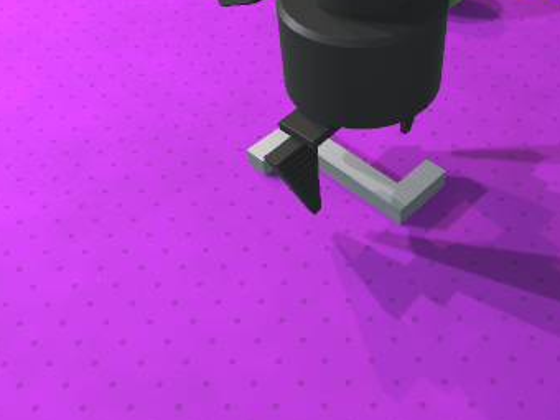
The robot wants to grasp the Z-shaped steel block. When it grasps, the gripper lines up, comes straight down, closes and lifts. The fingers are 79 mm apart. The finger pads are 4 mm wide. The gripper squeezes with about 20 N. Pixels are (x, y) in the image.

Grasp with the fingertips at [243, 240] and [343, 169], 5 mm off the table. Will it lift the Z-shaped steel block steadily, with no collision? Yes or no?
No
